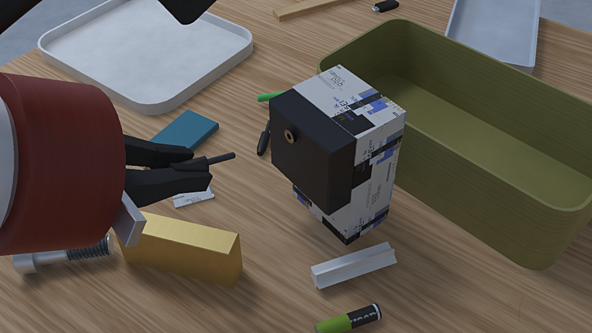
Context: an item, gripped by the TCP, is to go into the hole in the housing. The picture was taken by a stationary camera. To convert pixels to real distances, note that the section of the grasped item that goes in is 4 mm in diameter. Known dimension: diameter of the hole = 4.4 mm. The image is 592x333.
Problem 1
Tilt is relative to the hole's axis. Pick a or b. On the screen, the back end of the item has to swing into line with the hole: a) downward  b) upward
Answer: a
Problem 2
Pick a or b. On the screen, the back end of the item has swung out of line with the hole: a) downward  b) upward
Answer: b
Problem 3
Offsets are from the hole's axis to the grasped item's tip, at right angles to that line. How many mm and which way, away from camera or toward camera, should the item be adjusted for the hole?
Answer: 5.1 mm away from the camera.
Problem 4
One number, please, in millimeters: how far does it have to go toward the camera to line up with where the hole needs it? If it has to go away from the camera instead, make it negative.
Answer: -5.1 mm
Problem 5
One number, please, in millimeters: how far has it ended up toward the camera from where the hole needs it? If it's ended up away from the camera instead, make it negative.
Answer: +5.1 mm
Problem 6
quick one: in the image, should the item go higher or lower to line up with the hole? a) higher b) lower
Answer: b
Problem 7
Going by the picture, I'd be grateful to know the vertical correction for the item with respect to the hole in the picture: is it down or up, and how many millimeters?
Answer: Down, 5.3 mm
